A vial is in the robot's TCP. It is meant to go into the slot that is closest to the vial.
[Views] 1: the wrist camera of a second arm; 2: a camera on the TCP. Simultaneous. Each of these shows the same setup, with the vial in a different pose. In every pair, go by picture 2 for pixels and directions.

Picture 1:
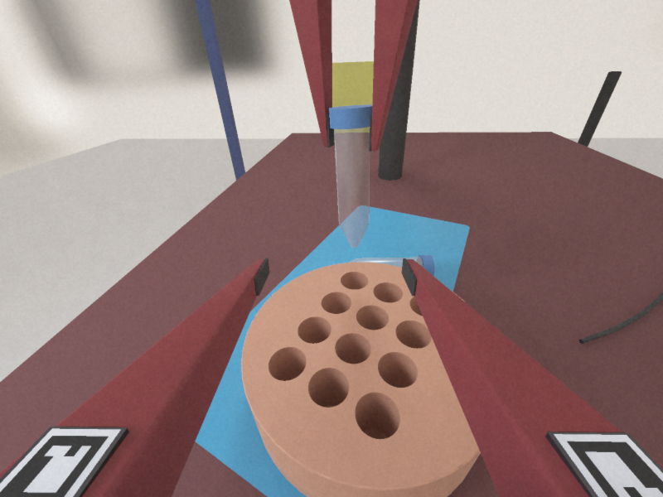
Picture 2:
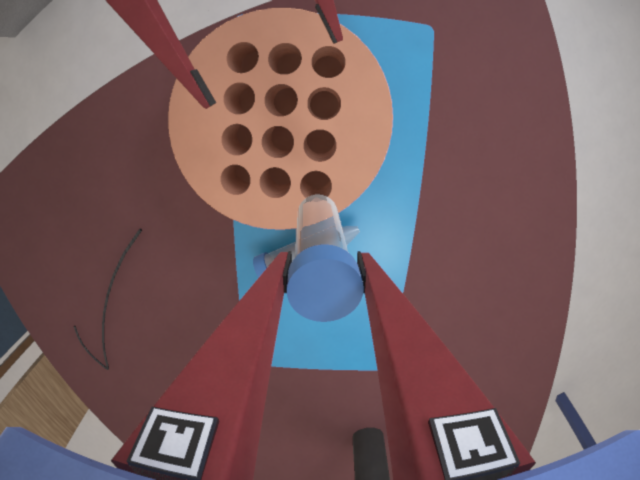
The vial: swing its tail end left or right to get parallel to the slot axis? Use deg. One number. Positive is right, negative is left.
-3
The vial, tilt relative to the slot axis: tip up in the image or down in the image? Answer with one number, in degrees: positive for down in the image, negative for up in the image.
-3
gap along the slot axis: 40 mm

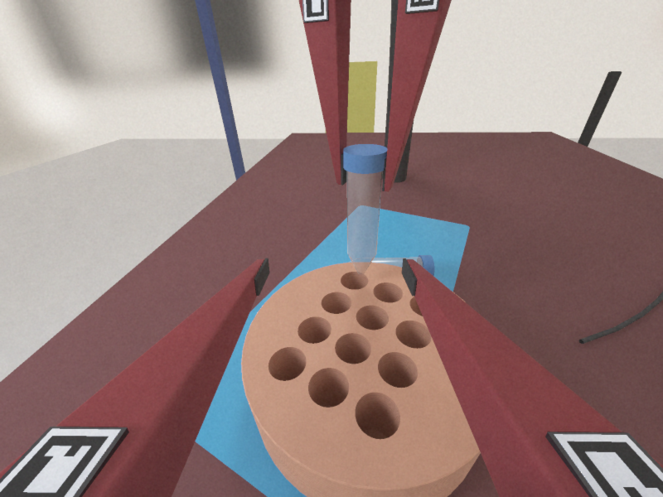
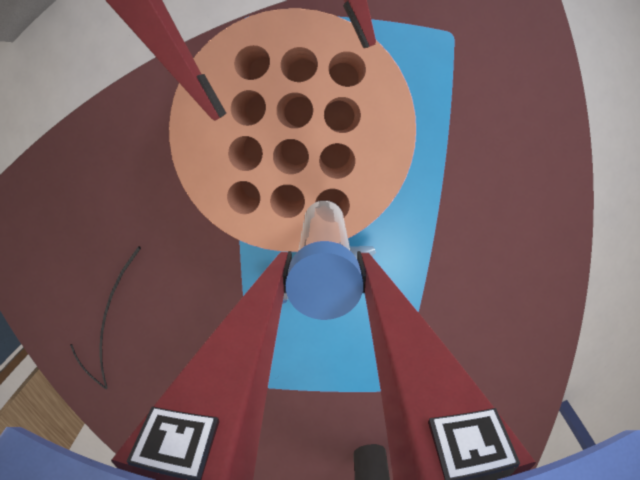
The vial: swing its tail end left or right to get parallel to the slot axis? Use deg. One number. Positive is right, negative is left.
0
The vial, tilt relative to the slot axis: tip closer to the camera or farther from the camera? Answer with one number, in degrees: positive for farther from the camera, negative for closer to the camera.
0
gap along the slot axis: 12 mm

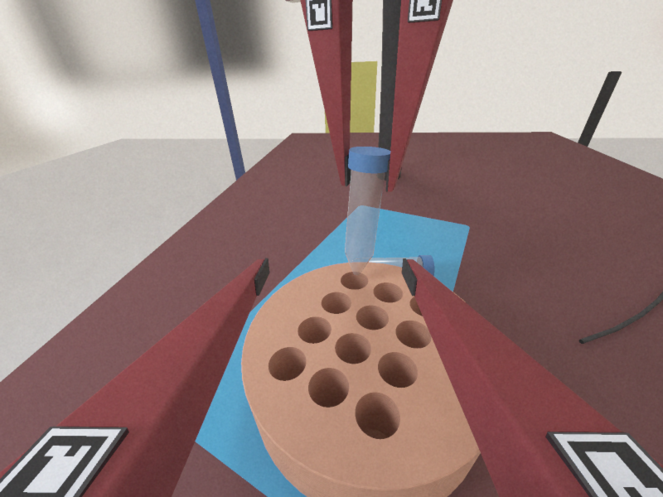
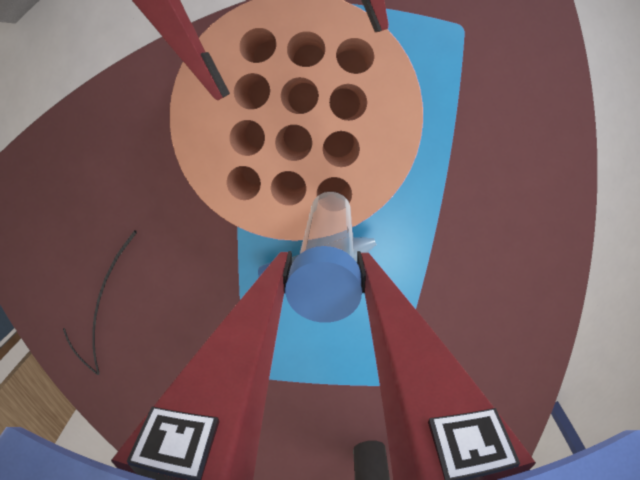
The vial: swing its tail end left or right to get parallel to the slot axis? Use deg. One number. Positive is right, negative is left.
3
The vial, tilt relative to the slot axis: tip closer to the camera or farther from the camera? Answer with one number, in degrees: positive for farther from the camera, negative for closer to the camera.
-4
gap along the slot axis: 9 mm

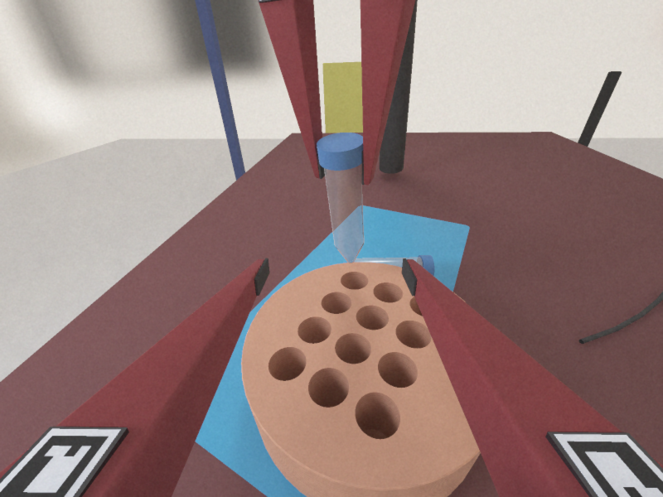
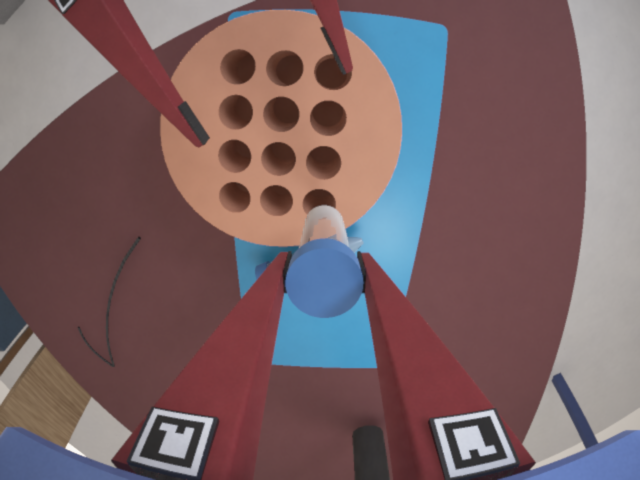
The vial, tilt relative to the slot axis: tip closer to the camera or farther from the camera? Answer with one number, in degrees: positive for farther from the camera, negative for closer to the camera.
10
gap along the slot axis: 23 mm
